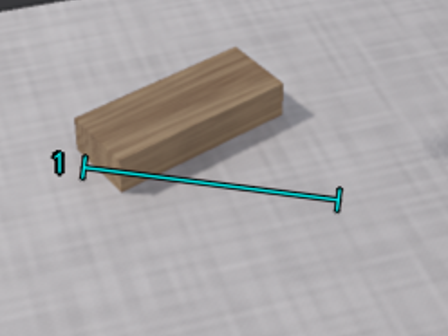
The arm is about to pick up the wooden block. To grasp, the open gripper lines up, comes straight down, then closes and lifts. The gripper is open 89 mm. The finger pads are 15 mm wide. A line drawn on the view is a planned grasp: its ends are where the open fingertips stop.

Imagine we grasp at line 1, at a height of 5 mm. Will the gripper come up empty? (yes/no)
yes
